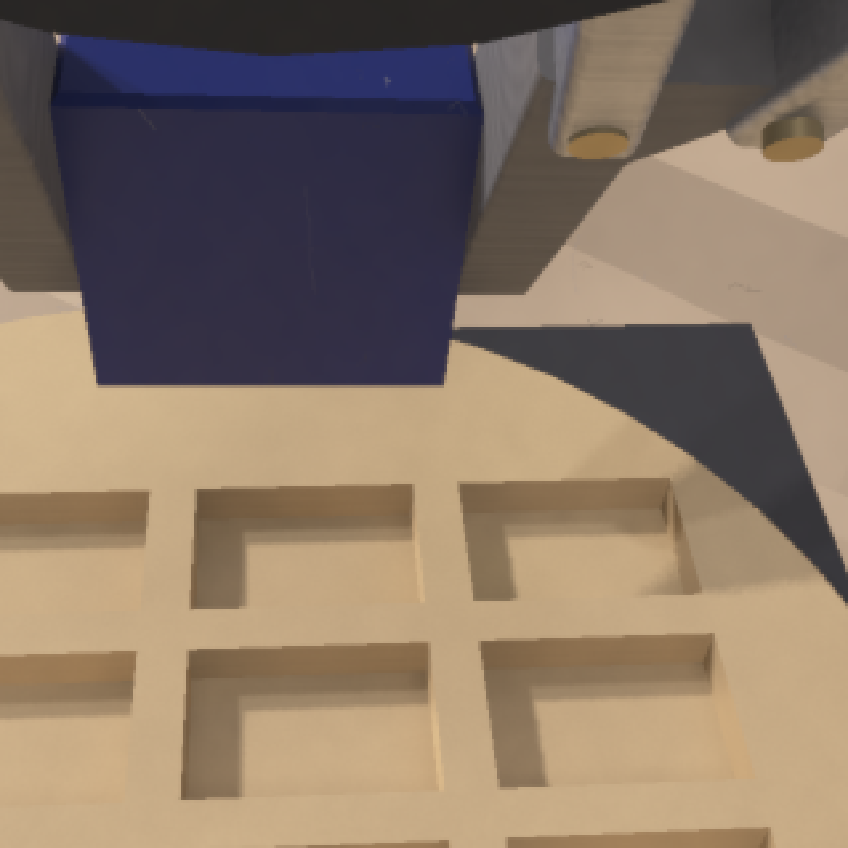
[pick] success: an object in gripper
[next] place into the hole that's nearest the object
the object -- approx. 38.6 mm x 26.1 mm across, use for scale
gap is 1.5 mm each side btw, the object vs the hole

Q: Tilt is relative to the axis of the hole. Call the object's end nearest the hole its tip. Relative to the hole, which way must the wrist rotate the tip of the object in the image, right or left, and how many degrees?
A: Right, 2 degrees
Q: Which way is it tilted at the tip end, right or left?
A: left
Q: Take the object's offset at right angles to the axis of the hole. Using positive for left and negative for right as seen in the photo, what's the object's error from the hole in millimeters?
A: +3.3 mm
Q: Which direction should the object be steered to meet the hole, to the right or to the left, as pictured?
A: It should be steered to the right.
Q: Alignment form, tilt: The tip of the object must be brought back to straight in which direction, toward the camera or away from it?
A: The tip must be brought back 5° toward the camera.
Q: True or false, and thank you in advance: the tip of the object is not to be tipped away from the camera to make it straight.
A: True
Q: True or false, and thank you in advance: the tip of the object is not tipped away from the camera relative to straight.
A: False
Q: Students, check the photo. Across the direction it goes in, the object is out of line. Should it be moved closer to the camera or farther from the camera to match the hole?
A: Closer
